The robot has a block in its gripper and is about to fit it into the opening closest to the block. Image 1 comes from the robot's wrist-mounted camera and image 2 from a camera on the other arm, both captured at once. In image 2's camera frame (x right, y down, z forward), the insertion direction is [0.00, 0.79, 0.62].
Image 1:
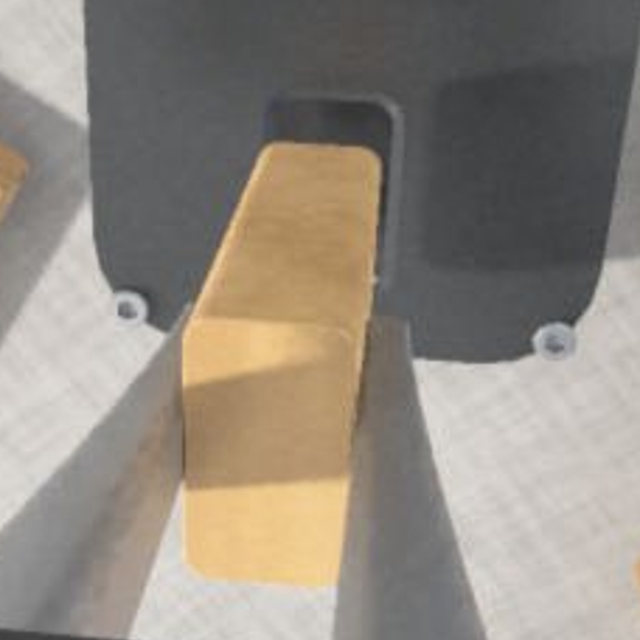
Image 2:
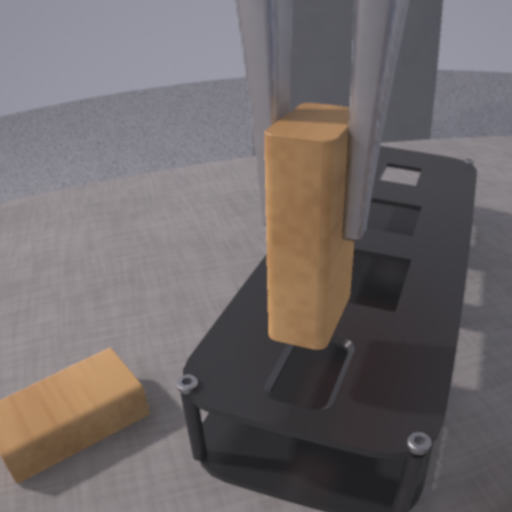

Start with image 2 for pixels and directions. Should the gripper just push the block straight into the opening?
Yes. It's lined up and straight, so slide it straight in.
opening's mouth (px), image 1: (330, 200)
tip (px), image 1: (316, 247)
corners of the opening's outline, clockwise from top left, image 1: (276, 98), (394, 106), (380, 295), (271, 287)
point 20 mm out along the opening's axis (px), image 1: (319, 250)
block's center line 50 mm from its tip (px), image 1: (271, 440)
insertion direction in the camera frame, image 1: [0.10, -0.43, 0.89]
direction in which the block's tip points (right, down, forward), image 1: [0.10, -0.43, 0.90]
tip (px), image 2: (311, 314)
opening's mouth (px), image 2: (311, 367)
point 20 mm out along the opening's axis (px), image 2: (313, 312)
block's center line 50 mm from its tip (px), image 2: (316, 134)
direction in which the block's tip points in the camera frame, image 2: [0.00, 0.79, 0.62]
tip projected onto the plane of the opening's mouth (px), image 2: (309, 366)
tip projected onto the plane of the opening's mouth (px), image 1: (326, 199)
